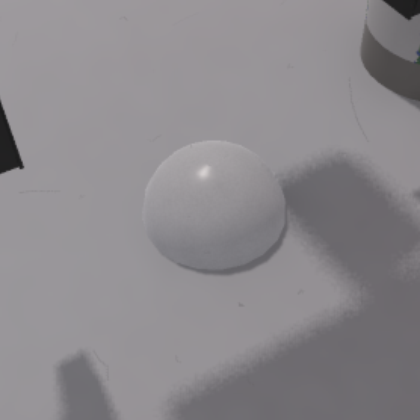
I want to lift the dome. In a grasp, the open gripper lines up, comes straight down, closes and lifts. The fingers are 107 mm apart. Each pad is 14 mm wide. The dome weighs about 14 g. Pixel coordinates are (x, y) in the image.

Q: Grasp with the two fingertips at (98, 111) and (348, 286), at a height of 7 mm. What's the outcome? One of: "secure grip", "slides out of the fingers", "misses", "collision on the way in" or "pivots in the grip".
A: secure grip
